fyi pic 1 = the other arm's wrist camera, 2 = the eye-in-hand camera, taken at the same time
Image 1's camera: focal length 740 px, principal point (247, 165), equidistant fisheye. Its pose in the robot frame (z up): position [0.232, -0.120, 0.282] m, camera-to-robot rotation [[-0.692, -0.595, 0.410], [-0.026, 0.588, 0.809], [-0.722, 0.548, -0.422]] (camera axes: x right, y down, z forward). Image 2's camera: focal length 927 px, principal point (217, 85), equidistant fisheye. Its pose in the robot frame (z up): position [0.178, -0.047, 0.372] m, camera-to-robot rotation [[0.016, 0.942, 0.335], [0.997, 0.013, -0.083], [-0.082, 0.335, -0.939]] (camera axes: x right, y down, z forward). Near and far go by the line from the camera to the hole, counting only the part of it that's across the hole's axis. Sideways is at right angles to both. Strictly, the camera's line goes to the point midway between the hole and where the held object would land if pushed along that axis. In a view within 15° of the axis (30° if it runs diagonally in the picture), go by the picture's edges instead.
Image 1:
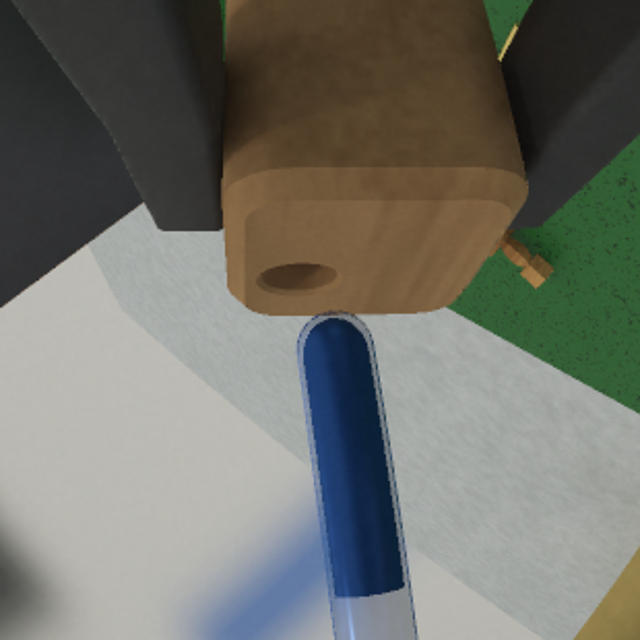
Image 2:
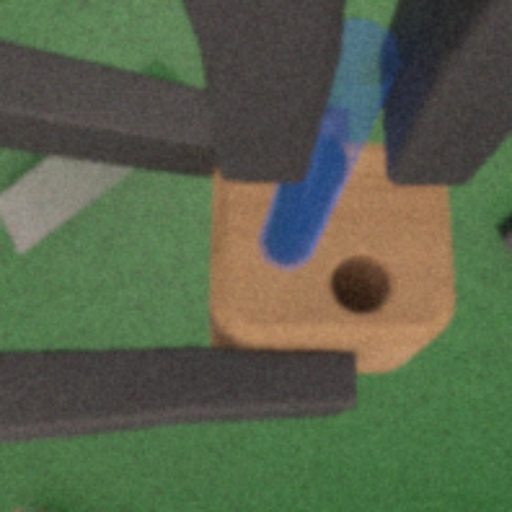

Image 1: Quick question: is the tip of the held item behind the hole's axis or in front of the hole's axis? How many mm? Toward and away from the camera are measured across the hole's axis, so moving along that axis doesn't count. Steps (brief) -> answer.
Image 1: leading end at (329, 312), hole at (299, 280)
Image 2: leading end at (282, 252), hole at (361, 282)
Let g be the gap along the axis, d the offset away from image 1's camera, and s the offset to the right in image 1
s ≈ 3.4 mm
In image 1 it looks 3.5 mm out along the axis: 0.93 g + 0.38 d - 0.01 s = 3.5
In image 2 it looks -12.3 mm across the axis (right is positive): 0.78 d - 0.63 s = -12.3
Solving: g = 9.1 mm, d = -13.0 mm
Final answer: in front, 13.0 mm
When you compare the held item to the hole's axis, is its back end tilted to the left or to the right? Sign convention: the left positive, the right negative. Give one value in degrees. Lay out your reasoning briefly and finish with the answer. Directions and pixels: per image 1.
Leading end at (329, 312)
30 mm back along its center line: (370, 593)
If it were straight, that would be at (339, 599)
The difference has a component of 32.3 px to the right
At about 10.28 px/mm, that's 32.3 / 10.28 = 3.1 mm
Its back end leans asin(3.1 / 30) = 6° that way, so its leading end points to the left
Final answer: -6
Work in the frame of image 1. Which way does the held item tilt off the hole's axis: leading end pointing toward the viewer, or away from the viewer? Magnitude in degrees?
toward, 5 deg
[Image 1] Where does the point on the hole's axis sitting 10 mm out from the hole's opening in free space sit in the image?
(301, 355)
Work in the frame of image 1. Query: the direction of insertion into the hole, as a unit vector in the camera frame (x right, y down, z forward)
[0.00, -0.86, 0.52]
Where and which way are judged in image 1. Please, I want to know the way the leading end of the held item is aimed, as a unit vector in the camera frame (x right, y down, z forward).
[-0.11, -0.89, 0.45]
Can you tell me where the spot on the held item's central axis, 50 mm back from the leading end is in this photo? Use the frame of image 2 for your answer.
(356, 65)
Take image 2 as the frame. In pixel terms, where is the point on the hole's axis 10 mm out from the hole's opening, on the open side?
(372, 266)
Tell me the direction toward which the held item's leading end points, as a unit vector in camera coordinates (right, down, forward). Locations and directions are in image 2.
[-0.09, 0.54, 0.84]
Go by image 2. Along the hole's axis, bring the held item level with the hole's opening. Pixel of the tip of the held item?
(277, 269)
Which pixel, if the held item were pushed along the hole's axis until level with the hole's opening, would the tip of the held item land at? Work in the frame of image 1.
(325, 235)
